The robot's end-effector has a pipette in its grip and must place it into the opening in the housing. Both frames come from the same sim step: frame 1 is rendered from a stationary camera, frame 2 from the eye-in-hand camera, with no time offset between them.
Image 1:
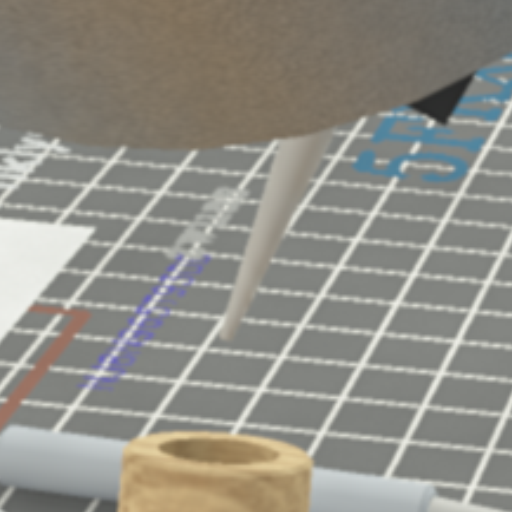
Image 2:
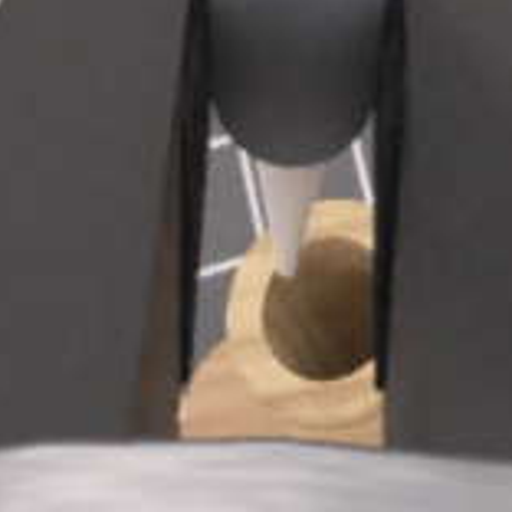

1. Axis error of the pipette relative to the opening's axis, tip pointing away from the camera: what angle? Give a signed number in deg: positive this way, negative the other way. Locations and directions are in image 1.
9
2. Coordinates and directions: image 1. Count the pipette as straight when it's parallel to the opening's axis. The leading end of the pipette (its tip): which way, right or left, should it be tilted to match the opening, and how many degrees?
Right, 16°
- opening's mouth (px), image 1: x=218, y=451
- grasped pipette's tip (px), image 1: x=225, y=337
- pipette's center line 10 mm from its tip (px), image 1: x=270, y=225
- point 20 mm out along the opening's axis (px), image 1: x=237, y=204
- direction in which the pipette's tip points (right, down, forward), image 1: [-0.40, 0.88, 0.26]
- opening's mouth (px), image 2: x=327, y=307
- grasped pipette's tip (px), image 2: x=286, y=269
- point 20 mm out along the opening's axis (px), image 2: x=233, y=209
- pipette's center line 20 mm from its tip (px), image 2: x=290, y=164
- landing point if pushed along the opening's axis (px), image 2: x=327, y=312
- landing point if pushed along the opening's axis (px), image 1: x=217, y=451
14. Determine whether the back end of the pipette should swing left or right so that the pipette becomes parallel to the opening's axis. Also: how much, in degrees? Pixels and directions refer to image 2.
19° left
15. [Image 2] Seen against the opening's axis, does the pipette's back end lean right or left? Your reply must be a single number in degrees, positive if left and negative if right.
-19
